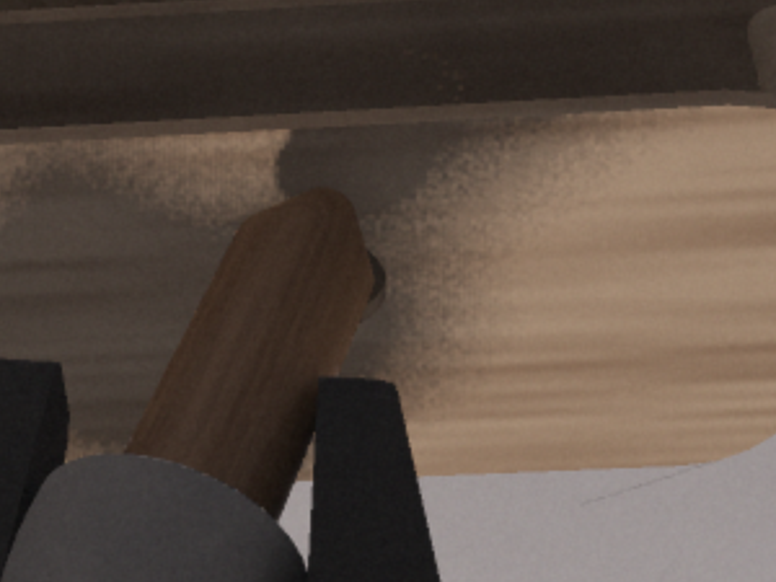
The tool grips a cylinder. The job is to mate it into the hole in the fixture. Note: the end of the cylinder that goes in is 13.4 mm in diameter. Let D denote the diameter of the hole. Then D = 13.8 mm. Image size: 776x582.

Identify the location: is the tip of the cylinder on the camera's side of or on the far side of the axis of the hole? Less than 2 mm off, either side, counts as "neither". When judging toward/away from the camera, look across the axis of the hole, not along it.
Camera's side

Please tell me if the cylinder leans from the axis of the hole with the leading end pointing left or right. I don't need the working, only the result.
Right

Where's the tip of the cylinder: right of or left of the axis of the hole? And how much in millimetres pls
0.5 mm right

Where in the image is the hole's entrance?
(318, 284)

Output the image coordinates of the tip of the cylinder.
(328, 210)

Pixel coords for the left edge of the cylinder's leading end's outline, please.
(301, 203)

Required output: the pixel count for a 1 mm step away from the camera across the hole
7.1

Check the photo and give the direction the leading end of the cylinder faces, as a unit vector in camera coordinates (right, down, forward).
[0.25, -0.75, 0.61]

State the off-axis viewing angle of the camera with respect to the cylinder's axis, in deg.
43.8

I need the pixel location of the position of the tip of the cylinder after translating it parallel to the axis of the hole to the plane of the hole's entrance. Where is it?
(328, 204)
